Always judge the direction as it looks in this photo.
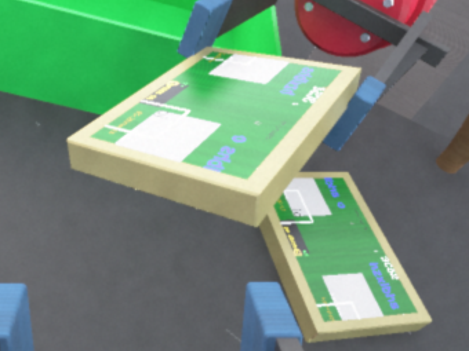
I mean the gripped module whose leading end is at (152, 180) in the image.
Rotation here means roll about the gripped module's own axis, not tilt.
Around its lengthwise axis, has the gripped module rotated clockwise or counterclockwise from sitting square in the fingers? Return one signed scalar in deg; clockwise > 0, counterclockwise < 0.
-23
